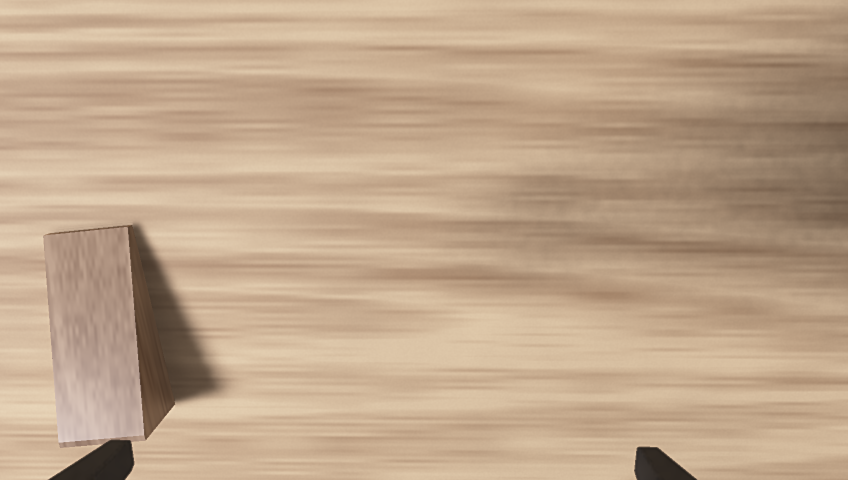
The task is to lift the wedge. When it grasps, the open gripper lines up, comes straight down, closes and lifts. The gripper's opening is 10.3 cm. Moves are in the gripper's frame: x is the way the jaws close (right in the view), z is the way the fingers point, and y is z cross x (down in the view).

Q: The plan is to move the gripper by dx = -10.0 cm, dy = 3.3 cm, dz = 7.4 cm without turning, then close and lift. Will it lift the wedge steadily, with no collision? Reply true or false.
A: true

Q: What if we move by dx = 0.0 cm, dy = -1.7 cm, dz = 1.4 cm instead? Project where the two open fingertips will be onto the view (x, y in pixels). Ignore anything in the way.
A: (154, 348) and (622, 353)

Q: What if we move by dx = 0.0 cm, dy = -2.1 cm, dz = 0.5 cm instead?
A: (132, 346) and (636, 352)
